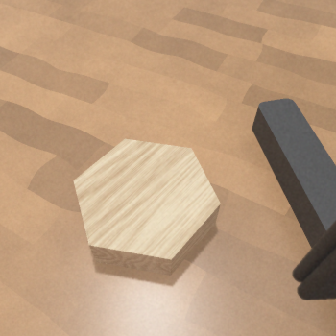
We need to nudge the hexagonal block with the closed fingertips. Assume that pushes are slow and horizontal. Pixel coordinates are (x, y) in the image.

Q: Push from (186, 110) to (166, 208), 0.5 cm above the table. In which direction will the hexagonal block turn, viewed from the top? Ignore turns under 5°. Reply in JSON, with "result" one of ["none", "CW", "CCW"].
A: {"result": "CW"}
